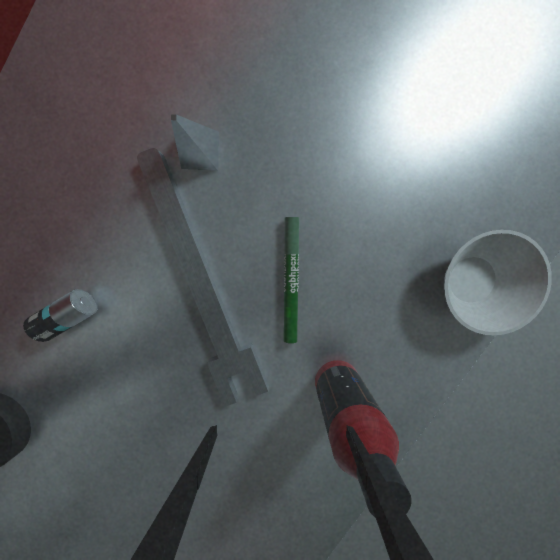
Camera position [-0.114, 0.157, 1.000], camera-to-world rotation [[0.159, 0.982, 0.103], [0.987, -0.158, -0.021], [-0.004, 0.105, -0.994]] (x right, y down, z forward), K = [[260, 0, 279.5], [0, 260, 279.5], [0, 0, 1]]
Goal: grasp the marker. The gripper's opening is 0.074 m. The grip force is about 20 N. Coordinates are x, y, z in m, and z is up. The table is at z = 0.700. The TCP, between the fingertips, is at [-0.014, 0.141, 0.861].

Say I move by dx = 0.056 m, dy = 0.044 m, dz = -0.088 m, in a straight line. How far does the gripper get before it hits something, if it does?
About 0.064 m

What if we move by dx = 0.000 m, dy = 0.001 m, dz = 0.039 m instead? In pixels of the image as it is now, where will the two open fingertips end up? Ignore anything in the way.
[196, 492] and [370, 492]

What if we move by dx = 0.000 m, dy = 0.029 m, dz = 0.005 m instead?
[267, 429] and [401, 429]

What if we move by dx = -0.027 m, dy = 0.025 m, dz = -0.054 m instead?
[259, 345] and [356, 345]

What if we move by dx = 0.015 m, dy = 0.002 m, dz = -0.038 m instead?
[236, 412] and [338, 413]
